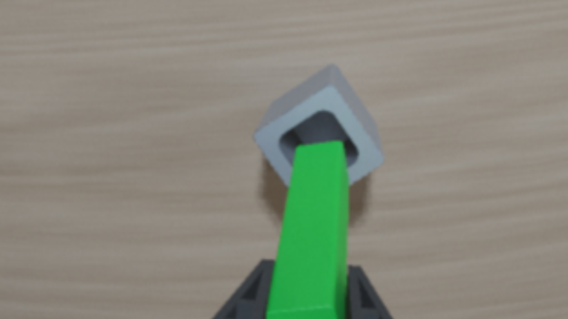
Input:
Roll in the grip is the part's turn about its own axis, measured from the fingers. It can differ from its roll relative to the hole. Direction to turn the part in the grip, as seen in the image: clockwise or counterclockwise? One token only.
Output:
clockwise
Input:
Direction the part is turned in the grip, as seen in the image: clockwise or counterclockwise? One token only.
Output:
counterclockwise
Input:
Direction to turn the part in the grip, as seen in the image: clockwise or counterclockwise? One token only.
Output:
clockwise
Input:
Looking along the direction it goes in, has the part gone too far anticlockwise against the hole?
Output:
No
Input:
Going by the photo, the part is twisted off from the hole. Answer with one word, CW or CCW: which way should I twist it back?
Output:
CCW
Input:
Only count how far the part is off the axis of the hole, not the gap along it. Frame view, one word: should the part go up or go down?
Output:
up
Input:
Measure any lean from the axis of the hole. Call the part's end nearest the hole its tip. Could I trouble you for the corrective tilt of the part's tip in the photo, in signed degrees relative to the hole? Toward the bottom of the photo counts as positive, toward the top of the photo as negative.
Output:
+12°
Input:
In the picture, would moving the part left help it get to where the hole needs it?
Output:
Yes
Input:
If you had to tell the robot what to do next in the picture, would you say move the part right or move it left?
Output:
I'd say move it left.
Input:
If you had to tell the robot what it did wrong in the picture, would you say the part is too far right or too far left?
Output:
I'd say it's too far right.
